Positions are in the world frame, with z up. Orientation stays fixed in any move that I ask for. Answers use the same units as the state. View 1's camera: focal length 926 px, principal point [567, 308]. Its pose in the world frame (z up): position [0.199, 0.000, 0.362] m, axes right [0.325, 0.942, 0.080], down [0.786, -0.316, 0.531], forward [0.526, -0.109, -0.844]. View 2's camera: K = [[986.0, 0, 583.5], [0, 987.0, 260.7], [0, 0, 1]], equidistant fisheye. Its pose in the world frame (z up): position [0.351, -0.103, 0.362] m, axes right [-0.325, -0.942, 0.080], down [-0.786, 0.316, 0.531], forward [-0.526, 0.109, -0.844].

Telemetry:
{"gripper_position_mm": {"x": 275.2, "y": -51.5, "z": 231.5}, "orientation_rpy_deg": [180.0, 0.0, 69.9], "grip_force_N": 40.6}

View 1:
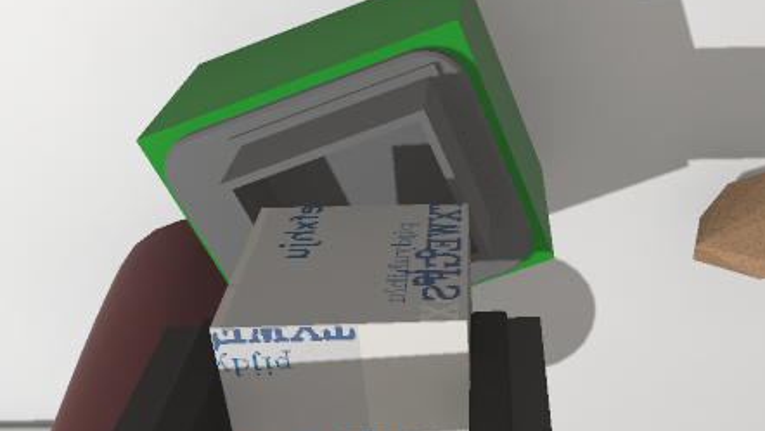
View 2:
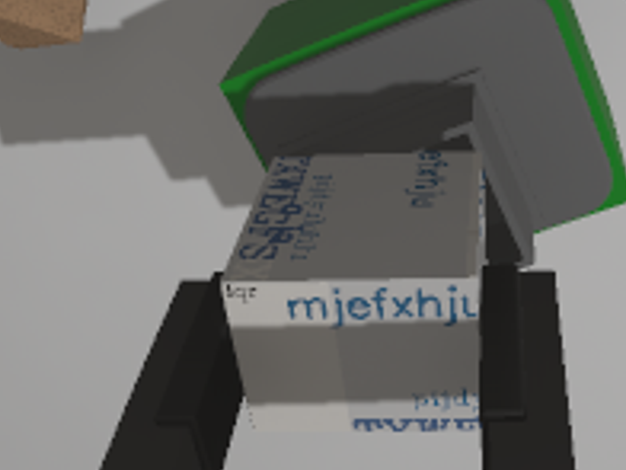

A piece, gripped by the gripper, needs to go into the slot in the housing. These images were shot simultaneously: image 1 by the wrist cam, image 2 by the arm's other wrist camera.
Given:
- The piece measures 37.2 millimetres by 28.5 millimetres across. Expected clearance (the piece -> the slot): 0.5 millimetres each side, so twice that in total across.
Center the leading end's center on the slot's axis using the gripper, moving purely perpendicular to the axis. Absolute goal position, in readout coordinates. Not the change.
{"x": 268.0, "y": -51.9, "z": 231.5}
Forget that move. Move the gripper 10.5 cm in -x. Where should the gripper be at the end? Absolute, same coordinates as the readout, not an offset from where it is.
{"x": 170.2, "y": -51.5, "z": 231.5}
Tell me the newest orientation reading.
[180.0, 0.0, 69.9]
